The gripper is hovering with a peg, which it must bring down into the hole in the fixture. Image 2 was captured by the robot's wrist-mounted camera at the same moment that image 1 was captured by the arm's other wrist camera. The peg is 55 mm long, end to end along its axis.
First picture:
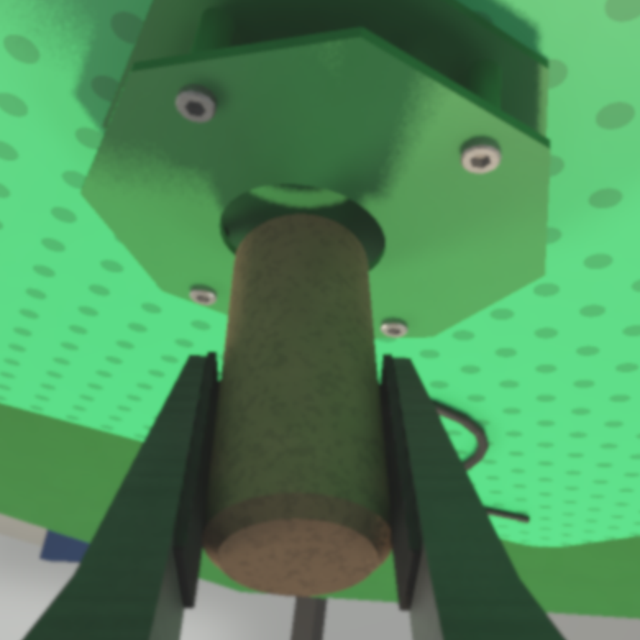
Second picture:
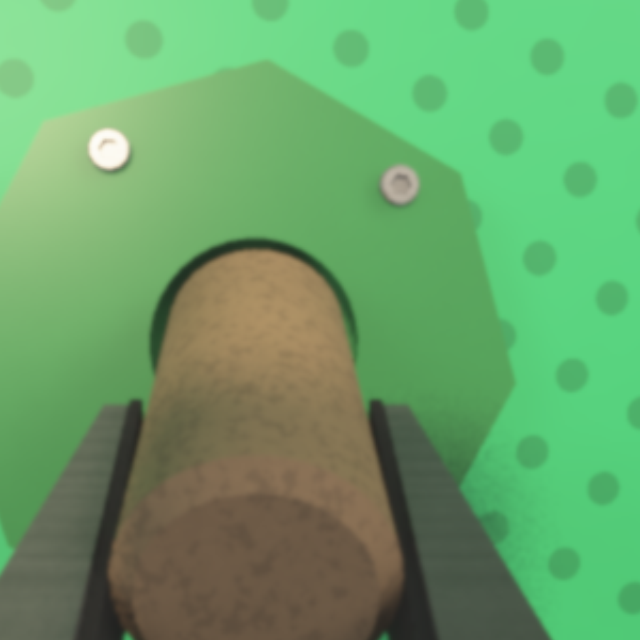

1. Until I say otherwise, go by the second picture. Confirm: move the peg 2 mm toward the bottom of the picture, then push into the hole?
No. Swing the peg's back end 6.6° to the right and 18.4° toward the top of the picture, pivoting on its tip. Then make that move, and guide it straight in.
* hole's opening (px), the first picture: (302, 240)
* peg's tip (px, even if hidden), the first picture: (300, 263)
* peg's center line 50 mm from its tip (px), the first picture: (297, 520)
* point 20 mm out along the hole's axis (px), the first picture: (285, 344)
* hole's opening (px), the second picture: (255, 343)
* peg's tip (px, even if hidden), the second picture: (256, 329)
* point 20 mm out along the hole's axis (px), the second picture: (276, 356)
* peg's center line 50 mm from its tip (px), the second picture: (256, 556)
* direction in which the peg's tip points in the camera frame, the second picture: [0.00, -0.40, 0.92]
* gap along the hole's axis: 3 mm
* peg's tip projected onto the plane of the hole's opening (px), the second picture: (253, 327)
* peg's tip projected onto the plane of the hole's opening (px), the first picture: (303, 247)

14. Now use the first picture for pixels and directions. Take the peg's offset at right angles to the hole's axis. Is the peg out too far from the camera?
Yes

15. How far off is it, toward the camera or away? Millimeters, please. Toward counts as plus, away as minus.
-2 mm
